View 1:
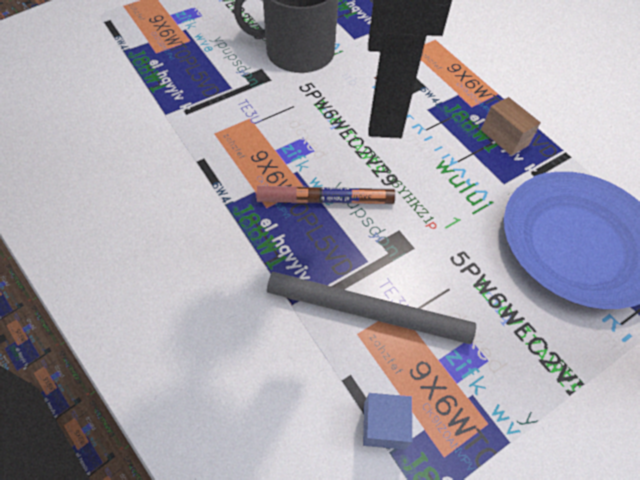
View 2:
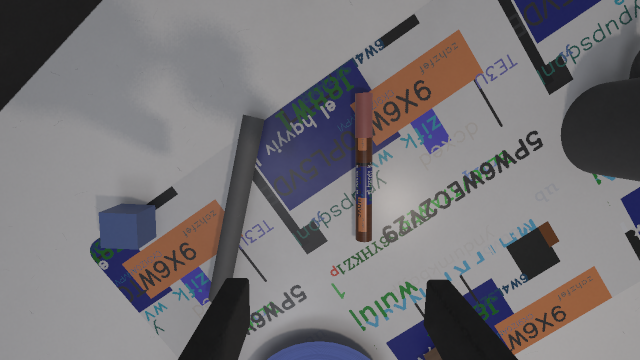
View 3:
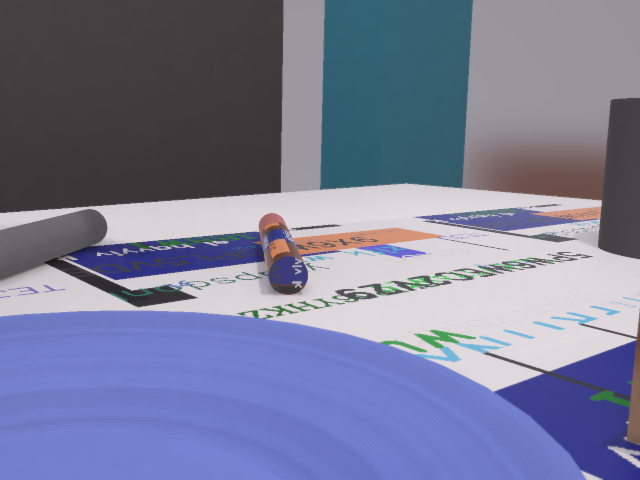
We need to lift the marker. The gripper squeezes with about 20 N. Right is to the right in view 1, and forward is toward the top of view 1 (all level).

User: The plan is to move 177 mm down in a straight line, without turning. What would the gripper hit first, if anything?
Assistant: The marker
